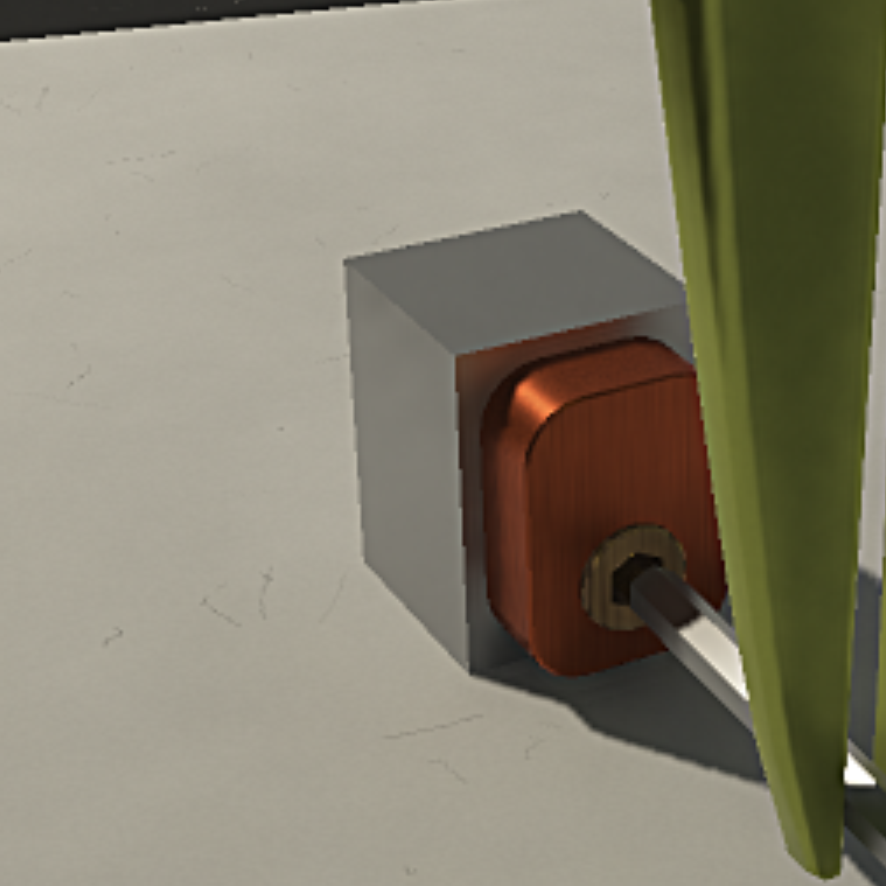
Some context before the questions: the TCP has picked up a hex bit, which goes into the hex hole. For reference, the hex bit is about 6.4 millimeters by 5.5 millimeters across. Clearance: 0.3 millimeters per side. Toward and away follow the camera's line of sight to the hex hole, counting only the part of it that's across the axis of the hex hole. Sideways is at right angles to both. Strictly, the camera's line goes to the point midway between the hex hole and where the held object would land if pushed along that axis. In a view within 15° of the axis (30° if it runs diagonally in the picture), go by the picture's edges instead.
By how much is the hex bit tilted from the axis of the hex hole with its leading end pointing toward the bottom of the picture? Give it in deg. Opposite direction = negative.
-1
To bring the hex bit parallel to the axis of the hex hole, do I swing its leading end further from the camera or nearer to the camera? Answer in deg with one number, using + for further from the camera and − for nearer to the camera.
-1
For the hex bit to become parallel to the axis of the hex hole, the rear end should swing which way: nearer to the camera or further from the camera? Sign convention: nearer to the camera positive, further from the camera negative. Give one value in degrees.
-1
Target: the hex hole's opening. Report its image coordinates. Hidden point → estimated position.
(637, 580)
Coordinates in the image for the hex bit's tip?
(650, 588)
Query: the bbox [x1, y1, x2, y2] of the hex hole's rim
[612, 554, 661, 607]
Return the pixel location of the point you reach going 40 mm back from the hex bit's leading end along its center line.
(836, 771)
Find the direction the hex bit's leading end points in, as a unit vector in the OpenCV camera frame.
[-0.52, -0.40, 0.76]
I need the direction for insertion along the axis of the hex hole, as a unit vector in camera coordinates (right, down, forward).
[-0.55, -0.40, 0.74]
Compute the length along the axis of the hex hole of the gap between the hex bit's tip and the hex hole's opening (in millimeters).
1.9 mm
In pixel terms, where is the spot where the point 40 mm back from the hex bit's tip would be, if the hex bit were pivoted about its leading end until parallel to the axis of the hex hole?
(847, 768)
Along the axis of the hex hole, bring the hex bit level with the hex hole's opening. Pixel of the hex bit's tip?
(642, 580)
